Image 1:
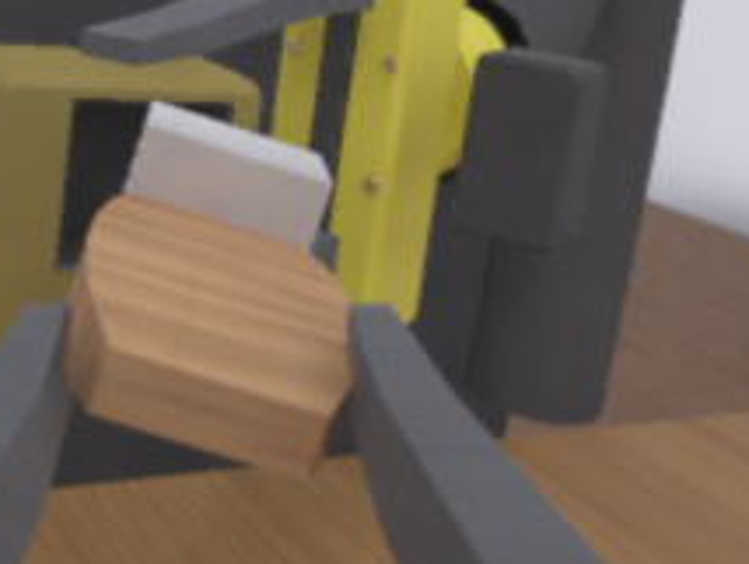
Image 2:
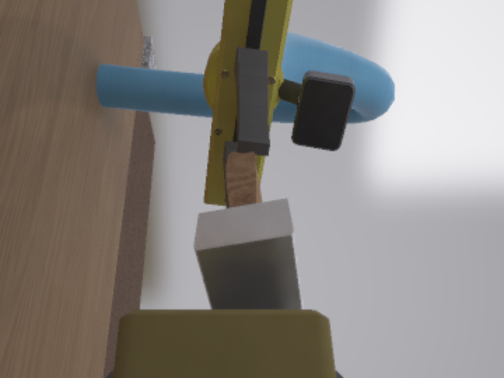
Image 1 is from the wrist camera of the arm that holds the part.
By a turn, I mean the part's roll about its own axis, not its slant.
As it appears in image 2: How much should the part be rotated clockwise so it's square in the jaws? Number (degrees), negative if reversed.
18
